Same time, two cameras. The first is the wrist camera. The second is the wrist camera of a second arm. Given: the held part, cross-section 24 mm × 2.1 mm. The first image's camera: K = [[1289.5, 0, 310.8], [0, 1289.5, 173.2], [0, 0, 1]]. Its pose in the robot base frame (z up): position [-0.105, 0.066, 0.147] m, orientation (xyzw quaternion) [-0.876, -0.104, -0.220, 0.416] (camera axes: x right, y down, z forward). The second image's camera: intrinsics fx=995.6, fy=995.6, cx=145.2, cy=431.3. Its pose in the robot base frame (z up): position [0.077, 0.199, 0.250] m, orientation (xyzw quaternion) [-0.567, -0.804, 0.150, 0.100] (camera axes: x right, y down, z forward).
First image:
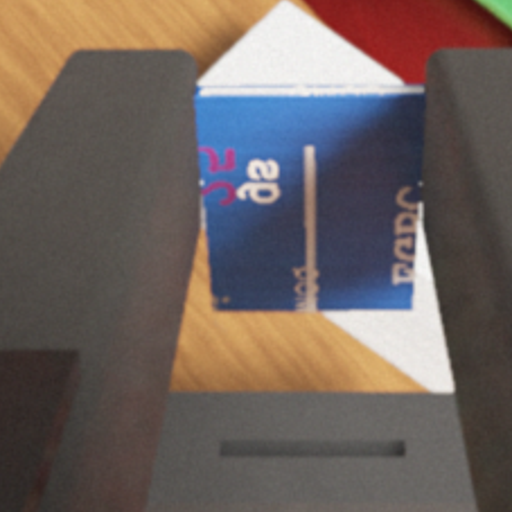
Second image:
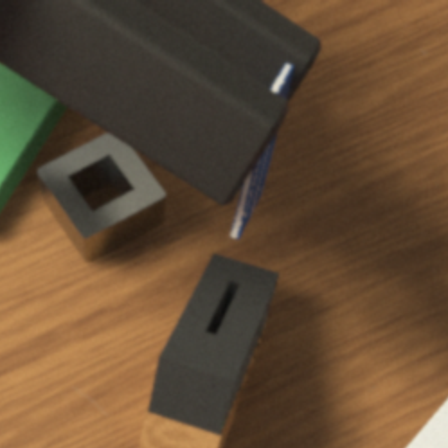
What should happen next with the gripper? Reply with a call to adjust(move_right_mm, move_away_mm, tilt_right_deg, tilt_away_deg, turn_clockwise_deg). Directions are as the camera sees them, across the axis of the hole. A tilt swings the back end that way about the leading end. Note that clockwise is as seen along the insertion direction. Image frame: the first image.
adjust(0.0, -0.1, 0, 0, 0)
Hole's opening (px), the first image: [312, 448]
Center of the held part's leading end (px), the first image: [312, 306]
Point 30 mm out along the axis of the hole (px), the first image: [312, 286]
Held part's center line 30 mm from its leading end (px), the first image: [310, 104]
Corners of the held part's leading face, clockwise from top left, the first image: [213, 301], [412, 300], [413, 312], [211, 313]
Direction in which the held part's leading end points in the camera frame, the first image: [0.01, 0.77, 0.64]
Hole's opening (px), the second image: [223, 306]
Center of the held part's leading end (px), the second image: [246, 215]
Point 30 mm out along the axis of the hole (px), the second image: [249, 201]
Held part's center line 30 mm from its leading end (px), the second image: [277, 91]
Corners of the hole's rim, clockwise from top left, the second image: [229, 280], [240, 283], [216, 335], [205, 331]
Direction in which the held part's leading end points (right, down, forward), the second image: [-0.15, 0.73, 0.66]
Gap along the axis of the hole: 26 mm
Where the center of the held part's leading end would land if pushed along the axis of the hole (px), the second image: [223, 307]
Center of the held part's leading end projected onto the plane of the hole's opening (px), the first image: [312, 448]
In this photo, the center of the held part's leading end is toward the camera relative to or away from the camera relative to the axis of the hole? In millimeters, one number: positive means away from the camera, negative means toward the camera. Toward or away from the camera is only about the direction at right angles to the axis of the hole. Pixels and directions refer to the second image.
0
